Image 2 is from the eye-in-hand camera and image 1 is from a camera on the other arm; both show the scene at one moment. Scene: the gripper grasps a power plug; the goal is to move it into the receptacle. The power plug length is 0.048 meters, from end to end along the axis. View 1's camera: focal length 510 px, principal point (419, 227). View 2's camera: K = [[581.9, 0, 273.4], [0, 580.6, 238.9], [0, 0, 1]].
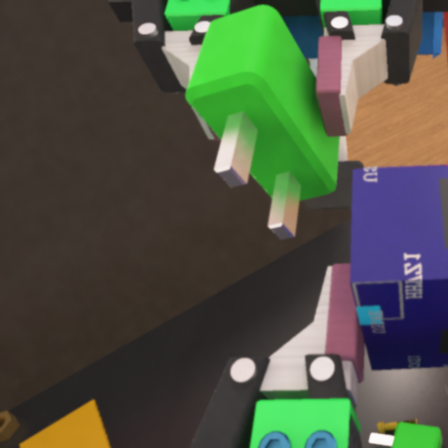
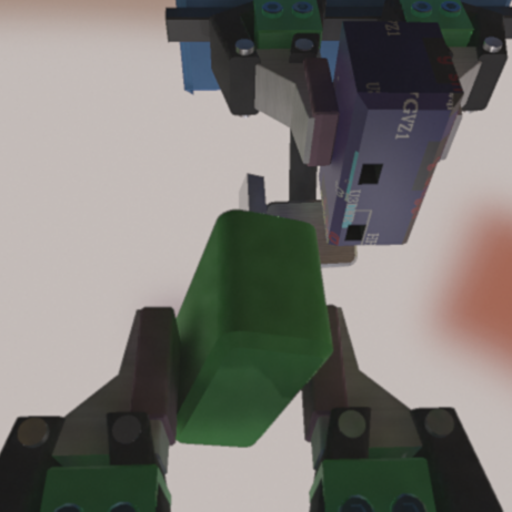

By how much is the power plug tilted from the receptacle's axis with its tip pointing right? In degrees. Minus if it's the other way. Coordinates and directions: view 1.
-1
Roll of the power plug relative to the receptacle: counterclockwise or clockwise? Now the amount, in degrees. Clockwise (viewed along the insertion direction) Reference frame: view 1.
clockwise, 17°
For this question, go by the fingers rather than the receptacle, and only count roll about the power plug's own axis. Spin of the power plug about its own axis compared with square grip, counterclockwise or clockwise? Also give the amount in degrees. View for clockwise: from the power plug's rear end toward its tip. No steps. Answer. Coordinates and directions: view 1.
clockwise, 17°
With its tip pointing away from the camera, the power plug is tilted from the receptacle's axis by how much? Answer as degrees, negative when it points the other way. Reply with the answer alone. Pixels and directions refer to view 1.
-3
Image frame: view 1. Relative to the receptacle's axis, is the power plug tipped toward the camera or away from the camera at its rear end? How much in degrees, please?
away, 3°
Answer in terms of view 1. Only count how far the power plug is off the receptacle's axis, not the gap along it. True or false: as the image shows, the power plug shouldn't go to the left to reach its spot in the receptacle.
True
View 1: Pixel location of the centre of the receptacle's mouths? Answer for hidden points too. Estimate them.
(387, 212)
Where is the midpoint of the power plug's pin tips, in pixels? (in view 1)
(257, 207)
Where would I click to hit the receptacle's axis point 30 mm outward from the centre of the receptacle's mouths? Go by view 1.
(385, 118)
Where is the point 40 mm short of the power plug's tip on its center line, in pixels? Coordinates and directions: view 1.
(278, 94)
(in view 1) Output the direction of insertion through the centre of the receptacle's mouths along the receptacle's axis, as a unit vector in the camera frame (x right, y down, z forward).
[0.05, 0.84, -0.53]
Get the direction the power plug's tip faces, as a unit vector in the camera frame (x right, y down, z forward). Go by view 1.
[0.04, 0.81, -0.58]
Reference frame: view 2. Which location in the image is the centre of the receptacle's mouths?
(362, 205)
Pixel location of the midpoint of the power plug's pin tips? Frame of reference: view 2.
(236, 214)
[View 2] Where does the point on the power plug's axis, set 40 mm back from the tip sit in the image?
(241, 368)
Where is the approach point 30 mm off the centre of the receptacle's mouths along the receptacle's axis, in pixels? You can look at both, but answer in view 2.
(381, 313)
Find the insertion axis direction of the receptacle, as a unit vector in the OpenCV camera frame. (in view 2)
[-0.05, -0.80, 0.60]
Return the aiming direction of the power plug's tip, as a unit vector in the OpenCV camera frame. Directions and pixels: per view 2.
[-0.06, -0.77, 0.64]
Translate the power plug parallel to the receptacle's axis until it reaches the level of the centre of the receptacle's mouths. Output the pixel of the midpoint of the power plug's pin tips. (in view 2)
(236, 206)
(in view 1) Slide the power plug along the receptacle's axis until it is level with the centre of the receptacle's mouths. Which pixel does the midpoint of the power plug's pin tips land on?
(256, 217)
